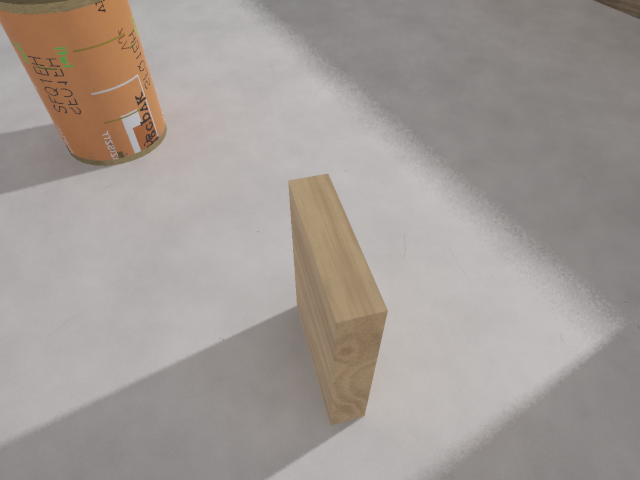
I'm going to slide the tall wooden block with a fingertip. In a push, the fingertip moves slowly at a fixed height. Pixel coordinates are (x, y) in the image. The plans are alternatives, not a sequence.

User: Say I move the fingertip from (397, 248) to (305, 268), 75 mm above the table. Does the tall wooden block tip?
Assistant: Yes.

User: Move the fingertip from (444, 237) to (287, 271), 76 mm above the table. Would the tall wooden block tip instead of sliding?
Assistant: Yes.
